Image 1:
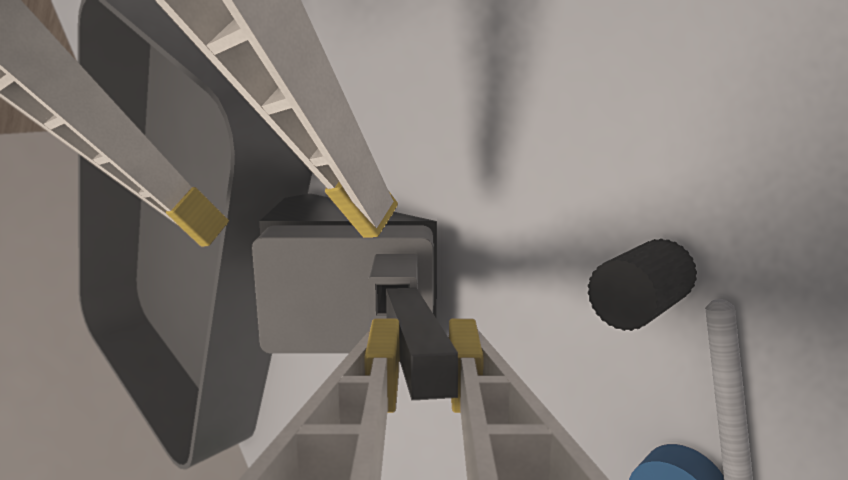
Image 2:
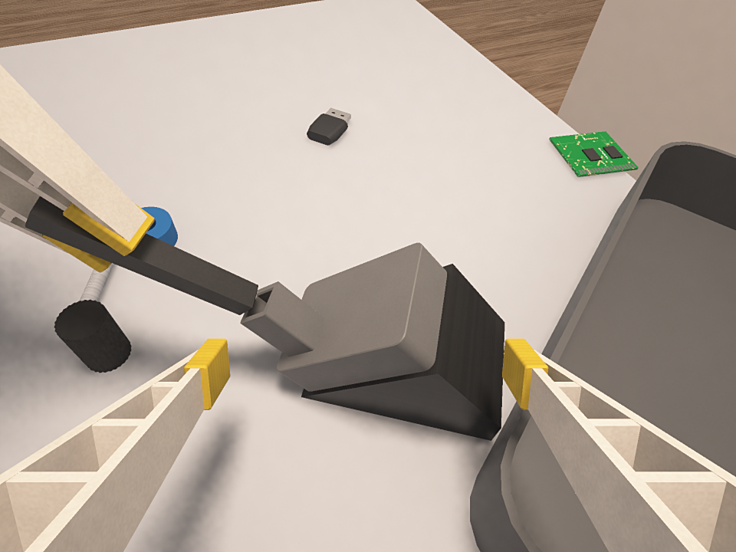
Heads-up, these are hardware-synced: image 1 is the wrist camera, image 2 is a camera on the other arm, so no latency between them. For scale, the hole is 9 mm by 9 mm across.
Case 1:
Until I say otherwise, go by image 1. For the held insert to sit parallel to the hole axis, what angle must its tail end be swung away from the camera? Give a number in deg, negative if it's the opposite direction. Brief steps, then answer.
Tip at (401, 302)
50 mm back along its center line: (424, 354)
If it were straight, that would be at (392, 393)
The difference has a component of 39.2 px toward the camera
At about 4.41 px/mm, that's 39.2 / 4.41 = 8.9 mm
Its tail end leans asin(8.9 / 50) = 10° that way, so its tip points away from the camera
Answer: +10

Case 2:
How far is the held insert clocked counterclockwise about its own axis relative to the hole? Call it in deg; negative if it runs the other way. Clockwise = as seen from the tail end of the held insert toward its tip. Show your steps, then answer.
Across its tip, its midline runs from (386, 303) to (416, 302)
Matched to the hole, that would run from (386, 303) to (416, 302)
So it's rolled about 0°
Answer: 0

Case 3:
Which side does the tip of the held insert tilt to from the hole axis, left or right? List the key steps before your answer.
Tip at (401, 302)
50 mm back along its center line: (424, 354)
If it were straight, that would be at (392, 393)
The difference has a component of 27.3 px right
At about 4.88 px/mm, that's 27.3 / 4.88 = 5.6 mm
Its tail end leans asin(5.6 / 50) = 6° that way, so its tip points left
Answer: left

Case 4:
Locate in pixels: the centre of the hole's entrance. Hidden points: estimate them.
(392, 299)

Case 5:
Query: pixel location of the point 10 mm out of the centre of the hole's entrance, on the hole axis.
(390, 313)

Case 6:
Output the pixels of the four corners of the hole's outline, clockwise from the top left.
(376, 285), (408, 285), (408, 314), (377, 314)

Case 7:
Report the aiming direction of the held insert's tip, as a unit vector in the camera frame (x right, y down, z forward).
[-0.13, -0.11, 0.99]

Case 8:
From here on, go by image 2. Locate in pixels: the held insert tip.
(249, 300)

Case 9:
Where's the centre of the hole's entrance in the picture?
(259, 302)

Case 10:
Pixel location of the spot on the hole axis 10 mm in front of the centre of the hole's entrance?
(236, 285)

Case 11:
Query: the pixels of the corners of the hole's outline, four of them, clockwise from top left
(256, 295), (272, 288), (263, 310), (246, 316)

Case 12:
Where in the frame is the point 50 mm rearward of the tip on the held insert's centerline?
(90, 231)

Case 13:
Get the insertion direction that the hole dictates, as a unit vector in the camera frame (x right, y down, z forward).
[0.63, 0.58, 0.52]

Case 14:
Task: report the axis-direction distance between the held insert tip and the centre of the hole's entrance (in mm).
2.2 mm

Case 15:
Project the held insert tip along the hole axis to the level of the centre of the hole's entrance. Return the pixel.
(254, 304)

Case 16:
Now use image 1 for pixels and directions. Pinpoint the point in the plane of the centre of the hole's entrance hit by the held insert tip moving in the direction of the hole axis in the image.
(401, 299)

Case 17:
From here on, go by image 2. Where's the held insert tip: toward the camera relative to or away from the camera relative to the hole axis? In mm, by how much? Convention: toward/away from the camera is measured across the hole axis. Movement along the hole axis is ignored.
away, 2.2 mm

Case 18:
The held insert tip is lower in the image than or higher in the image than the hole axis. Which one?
lower

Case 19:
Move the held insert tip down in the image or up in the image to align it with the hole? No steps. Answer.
up
